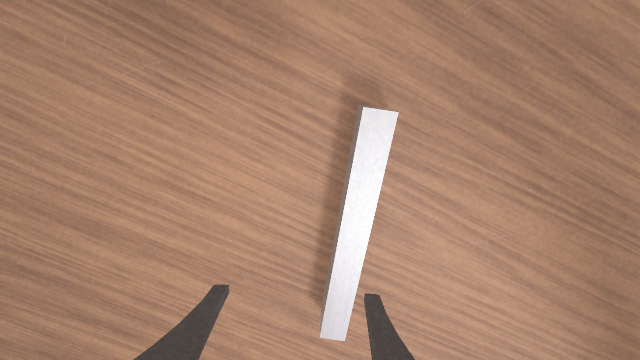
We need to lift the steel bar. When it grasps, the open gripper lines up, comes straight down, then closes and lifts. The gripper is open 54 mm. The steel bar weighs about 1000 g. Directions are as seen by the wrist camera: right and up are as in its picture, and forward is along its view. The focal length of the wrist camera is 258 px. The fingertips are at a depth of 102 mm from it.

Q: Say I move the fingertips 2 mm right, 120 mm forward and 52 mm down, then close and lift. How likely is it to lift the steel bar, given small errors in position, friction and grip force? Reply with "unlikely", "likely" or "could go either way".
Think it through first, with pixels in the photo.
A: Open fingertips: [280, 289] and [342, 293]
Their height above the table: 20 mm
Way in: a finger hits the steel bar at [348, 301].
Answer: unlikely

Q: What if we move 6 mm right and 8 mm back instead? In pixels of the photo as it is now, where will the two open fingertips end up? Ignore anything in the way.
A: [237, 296] and [384, 306]

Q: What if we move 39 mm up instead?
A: [229, 190] and [364, 197]

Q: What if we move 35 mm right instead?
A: [316, 288] and [453, 296]

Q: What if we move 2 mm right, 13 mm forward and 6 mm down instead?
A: [244, 289] and [364, 296]
